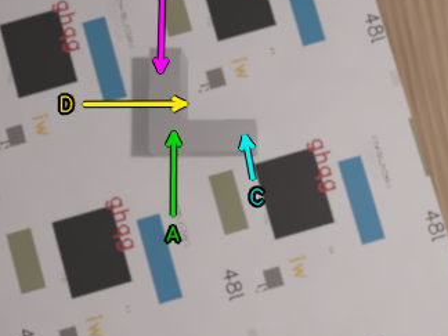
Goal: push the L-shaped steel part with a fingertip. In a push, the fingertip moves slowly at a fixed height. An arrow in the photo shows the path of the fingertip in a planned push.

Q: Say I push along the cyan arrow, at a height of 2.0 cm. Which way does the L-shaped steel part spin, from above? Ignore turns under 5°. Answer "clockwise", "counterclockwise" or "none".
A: counterclockwise
